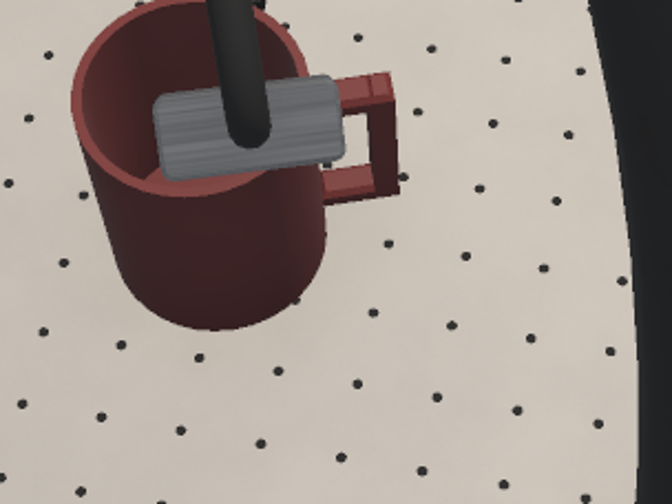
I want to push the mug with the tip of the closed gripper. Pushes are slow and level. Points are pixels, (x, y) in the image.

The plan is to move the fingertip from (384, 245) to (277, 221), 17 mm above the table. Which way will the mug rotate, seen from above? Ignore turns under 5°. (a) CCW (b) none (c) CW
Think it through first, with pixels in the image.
In the image, it goes mostly left.
The center of mass is at (225, 175). Projected to the push's height, it's at (232, 211).
The push's line passes through the center of mass.
Pushing left, through the center of mass, slides it with almost no turn.
Answer: b
